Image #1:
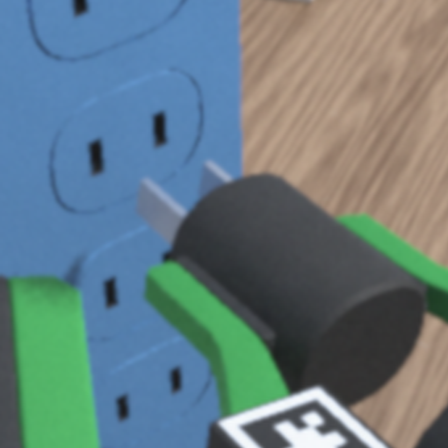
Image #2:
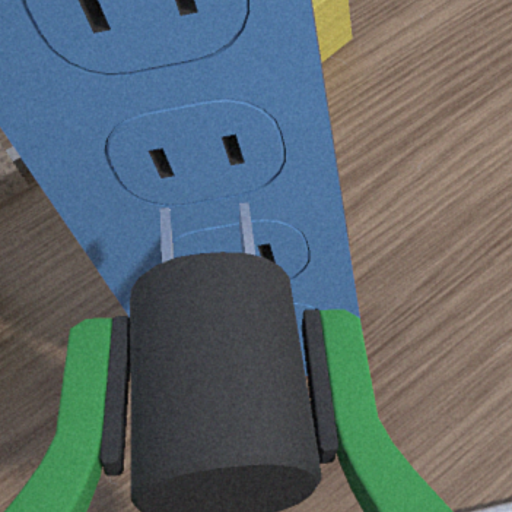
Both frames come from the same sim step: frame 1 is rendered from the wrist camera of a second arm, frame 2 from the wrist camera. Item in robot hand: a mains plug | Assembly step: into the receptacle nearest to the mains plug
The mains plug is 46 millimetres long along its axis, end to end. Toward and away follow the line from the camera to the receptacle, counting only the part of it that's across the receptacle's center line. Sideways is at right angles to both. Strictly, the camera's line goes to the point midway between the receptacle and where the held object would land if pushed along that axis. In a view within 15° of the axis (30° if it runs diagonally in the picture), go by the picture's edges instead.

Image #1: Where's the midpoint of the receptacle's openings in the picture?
[128, 143]
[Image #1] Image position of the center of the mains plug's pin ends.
[172, 185]
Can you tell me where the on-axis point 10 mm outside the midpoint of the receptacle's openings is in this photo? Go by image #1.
[160, 173]
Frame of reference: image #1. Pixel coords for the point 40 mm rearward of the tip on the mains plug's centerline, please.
[335, 327]
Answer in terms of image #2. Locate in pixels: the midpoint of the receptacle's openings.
[197, 156]
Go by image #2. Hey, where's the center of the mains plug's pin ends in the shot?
[205, 216]
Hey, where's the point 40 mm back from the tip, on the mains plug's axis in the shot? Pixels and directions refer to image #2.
[224, 451]
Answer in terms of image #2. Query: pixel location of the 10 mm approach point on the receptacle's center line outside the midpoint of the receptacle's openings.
[199, 201]
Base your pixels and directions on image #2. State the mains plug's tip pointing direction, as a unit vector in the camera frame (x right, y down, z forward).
[-0.13, -0.79, 0.59]
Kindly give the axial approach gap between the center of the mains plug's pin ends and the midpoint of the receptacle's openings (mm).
12.3 mm
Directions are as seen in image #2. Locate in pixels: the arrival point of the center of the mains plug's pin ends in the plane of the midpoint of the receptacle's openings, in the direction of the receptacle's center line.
[202, 160]
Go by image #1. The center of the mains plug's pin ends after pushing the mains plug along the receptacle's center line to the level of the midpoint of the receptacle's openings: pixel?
[131, 147]
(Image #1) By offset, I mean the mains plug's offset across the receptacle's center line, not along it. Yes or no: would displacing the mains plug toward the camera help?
Yes
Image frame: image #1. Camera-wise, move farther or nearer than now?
Nearer
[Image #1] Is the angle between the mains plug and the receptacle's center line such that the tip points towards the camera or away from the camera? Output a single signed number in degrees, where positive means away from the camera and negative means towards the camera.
-1
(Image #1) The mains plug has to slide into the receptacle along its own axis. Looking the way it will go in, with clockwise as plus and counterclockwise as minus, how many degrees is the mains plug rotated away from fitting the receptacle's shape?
+13°
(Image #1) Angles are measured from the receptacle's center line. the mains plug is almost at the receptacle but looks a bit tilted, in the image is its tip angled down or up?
its tip is angled down.
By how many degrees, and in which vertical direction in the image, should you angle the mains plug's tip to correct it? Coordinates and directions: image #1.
2° up
